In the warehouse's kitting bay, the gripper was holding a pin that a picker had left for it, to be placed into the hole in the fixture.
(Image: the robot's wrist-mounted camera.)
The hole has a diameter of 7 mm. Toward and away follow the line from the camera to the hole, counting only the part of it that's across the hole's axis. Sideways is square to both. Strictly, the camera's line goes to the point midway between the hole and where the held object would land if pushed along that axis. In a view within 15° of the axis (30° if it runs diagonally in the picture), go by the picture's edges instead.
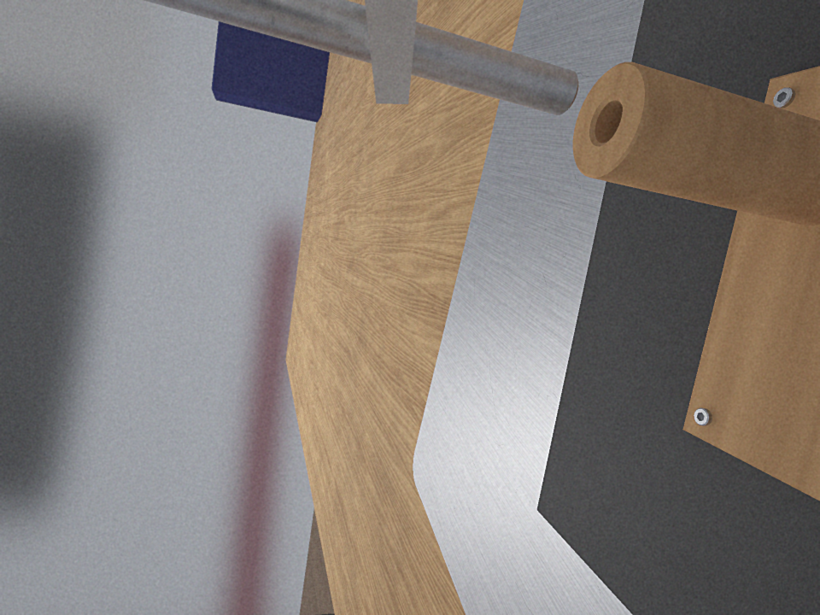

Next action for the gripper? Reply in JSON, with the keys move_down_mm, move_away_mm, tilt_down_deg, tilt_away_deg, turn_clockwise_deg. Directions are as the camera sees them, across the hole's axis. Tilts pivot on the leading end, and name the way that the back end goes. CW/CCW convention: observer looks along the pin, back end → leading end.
{"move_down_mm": 2.3, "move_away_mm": 4.4, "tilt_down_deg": 1, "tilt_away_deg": 0, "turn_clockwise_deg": 0}
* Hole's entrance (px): (605, 121)
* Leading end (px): (567, 94)
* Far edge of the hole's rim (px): (594, 117)
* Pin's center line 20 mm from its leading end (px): (446, 58)
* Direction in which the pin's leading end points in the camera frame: [0.95, 0.13, 0.30]
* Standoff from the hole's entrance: 10.8 mm
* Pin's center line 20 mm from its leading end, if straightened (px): (446, 60)
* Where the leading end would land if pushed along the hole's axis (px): (625, 110)
